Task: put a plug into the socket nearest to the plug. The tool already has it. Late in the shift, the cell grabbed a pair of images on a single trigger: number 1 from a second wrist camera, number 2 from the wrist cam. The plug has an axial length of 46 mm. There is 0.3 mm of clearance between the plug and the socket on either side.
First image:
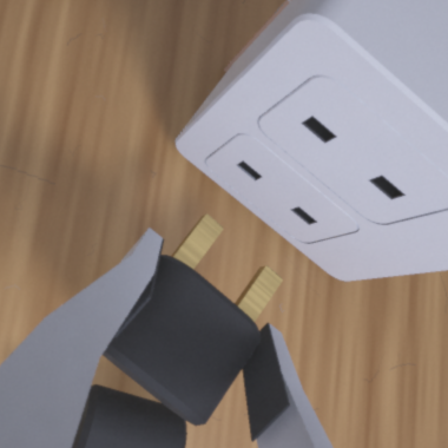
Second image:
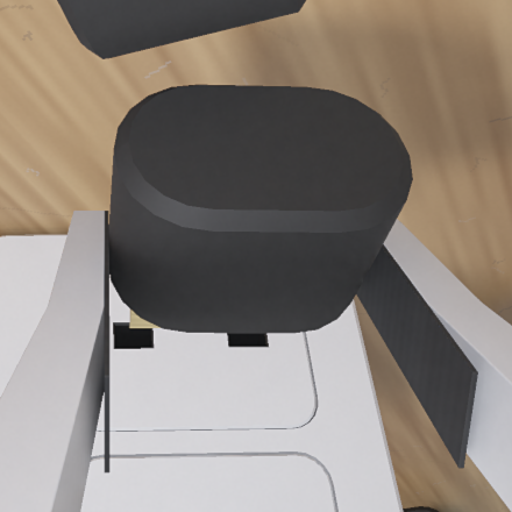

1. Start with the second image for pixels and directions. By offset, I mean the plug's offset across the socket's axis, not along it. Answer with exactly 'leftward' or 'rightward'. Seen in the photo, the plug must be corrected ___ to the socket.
leftward
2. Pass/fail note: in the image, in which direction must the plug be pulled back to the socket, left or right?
Left
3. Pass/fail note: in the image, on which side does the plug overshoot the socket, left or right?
Right
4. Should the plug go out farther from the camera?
Yes
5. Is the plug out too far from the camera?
No
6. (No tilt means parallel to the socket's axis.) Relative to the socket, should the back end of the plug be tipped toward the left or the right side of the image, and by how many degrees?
Toward the left side, 2 degrees
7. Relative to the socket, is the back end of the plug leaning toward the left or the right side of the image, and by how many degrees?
Toward the right side, 2 degrees
